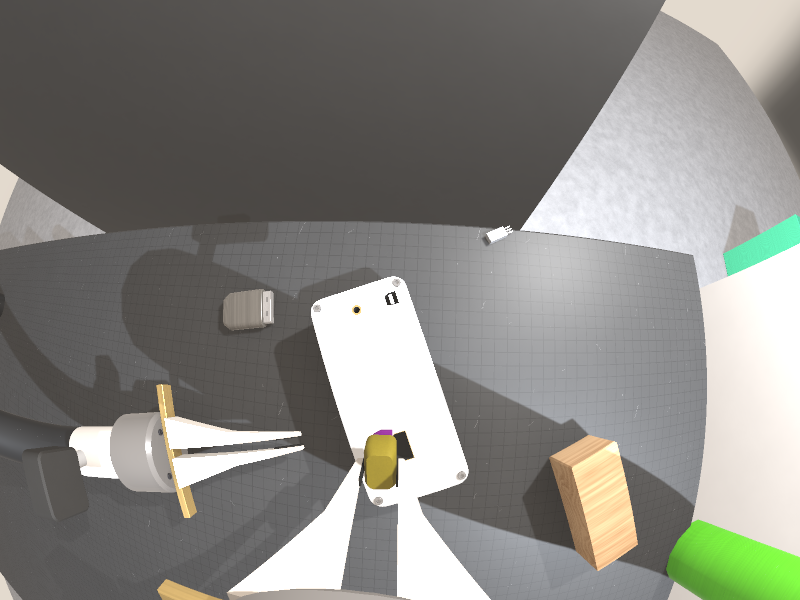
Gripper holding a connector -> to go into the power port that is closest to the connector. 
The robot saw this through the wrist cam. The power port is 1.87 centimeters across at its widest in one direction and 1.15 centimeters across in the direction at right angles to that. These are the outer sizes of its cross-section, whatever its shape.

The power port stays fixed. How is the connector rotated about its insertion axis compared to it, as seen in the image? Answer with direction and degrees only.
clockwise 18 degrees

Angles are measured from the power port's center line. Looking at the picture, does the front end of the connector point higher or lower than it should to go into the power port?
higher

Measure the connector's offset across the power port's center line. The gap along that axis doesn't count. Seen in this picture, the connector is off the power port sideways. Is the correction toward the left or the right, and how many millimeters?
Toward the right, 9.8 mm

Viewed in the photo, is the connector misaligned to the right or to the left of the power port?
Left

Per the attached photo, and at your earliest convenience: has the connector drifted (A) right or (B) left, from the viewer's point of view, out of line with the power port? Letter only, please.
B

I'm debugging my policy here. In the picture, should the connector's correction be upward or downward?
Downward
